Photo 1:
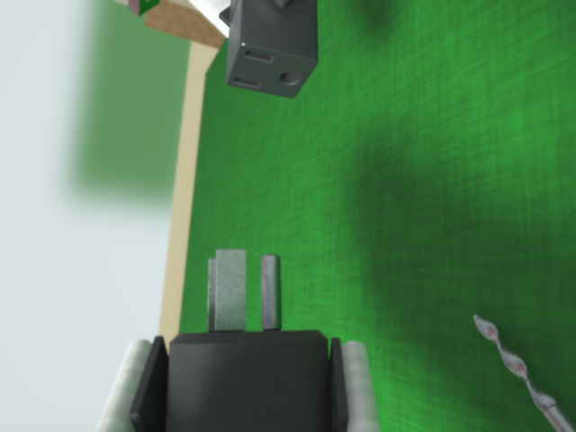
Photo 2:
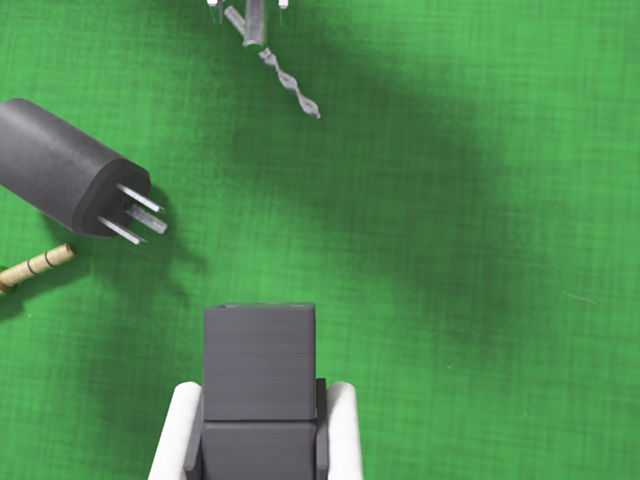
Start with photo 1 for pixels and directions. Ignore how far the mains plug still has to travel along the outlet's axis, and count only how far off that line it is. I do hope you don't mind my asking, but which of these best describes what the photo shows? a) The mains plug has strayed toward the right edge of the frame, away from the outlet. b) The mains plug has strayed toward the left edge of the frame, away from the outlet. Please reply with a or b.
b

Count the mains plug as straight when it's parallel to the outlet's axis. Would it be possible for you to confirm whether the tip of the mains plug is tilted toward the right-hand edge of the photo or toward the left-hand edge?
It is tilted toward the left-hand edge.

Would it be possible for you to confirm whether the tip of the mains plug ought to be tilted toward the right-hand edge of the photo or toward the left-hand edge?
It ought to be tilted toward the right-hand edge.

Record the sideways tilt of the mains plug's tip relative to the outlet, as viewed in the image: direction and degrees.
Left, 2°

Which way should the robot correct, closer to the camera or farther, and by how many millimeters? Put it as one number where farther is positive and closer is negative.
+3.6 mm

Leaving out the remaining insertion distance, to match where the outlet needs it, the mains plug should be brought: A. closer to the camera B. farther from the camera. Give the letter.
B
